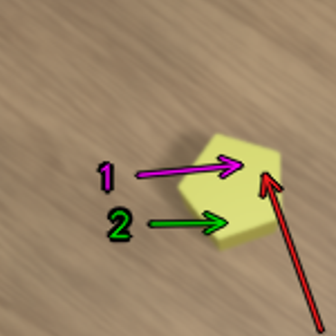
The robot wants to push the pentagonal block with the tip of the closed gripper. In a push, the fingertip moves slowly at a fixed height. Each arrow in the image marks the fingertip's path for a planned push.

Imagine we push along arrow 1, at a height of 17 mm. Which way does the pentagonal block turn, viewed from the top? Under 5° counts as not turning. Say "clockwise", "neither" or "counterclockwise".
clockwise
